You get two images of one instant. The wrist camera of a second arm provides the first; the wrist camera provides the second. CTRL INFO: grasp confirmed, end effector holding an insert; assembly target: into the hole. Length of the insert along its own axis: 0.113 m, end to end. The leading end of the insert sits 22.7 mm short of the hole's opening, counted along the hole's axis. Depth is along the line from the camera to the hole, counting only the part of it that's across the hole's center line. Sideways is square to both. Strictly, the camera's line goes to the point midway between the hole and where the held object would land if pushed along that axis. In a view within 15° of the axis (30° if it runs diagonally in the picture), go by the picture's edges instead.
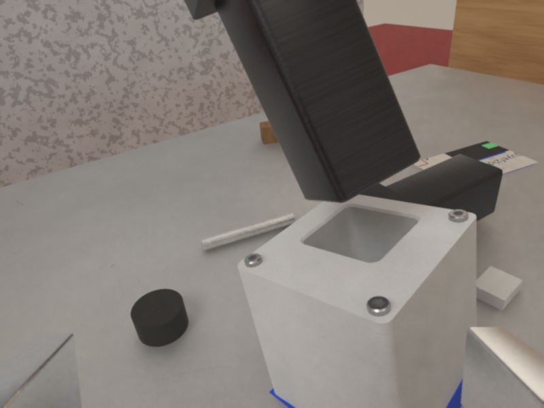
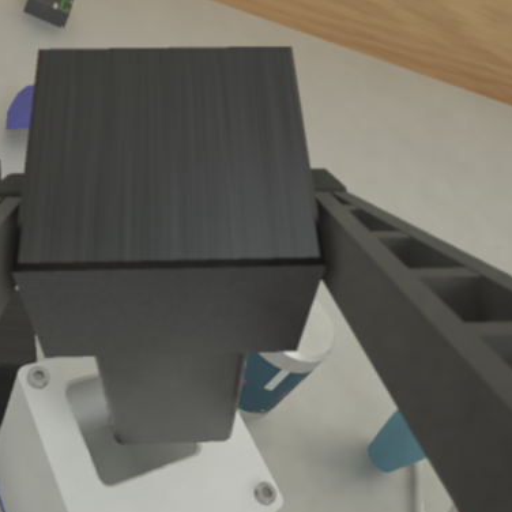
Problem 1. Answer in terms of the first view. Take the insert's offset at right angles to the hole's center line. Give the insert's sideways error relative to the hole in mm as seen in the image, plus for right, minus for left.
+3 mm

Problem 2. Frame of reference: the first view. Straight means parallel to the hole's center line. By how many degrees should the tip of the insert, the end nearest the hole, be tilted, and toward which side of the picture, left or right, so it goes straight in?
16° to the left

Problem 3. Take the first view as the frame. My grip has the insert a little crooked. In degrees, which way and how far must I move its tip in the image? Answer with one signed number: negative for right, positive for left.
16°

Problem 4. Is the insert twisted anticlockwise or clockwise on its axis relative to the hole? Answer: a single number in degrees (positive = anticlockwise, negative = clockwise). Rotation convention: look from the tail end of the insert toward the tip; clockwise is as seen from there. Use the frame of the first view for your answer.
-24

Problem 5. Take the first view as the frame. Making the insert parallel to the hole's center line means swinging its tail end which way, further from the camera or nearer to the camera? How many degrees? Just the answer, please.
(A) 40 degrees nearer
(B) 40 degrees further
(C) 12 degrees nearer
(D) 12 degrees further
C

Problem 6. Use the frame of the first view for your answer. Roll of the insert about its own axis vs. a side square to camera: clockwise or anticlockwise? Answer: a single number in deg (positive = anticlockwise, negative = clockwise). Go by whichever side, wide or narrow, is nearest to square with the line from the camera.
26

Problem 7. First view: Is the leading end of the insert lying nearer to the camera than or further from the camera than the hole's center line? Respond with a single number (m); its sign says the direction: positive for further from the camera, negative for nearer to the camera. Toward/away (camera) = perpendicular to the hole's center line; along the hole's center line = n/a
-0.005
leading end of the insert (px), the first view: (359, 181)
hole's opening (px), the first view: (359, 229)
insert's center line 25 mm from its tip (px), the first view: (331, 117)
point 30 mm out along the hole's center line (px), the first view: (349, 158)
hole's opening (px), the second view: (132, 417)
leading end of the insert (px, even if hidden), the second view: (172, 386)
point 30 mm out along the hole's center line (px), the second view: (160, 371)
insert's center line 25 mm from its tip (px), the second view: (171, 352)
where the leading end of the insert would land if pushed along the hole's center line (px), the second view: (150, 420)
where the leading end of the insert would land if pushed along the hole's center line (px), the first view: (366, 235)

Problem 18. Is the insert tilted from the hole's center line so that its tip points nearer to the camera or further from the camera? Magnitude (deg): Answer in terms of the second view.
16 degrees further

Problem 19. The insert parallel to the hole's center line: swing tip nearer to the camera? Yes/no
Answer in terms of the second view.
yes

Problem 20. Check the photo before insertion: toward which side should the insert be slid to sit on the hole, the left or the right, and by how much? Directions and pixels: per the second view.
The left, 5 mm

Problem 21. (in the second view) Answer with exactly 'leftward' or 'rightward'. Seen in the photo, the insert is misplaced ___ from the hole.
rightward
